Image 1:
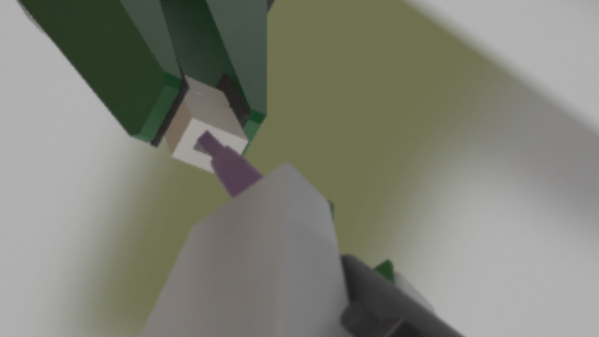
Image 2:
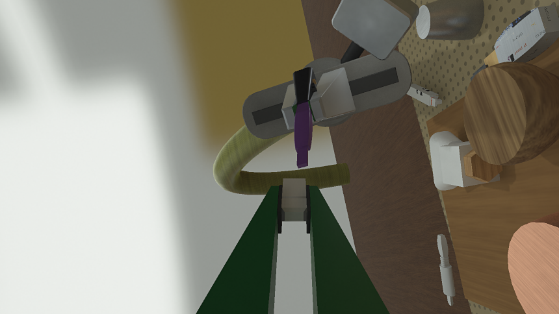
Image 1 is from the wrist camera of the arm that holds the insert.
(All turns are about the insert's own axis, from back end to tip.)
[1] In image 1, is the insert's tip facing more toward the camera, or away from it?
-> Away
